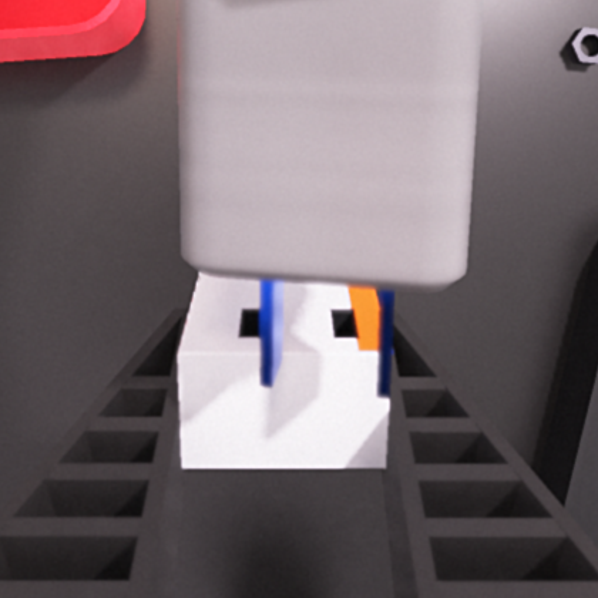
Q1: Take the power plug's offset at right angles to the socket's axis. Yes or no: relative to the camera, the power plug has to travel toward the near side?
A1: No
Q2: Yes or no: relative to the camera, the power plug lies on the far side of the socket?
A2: No
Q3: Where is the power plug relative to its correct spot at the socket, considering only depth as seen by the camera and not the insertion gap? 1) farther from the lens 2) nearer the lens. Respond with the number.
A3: 2
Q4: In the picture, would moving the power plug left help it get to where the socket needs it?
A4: Yes
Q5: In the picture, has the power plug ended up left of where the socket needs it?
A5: No
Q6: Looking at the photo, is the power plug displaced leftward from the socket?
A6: No
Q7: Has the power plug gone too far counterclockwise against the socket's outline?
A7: No
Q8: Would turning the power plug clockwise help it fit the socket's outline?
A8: No.
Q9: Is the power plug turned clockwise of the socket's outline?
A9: Yes.
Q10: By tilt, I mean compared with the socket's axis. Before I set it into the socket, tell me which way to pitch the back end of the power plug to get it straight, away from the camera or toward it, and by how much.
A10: Toward the camera by 4°
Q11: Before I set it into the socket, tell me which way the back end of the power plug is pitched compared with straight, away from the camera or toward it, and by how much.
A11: Away from the camera by 4°
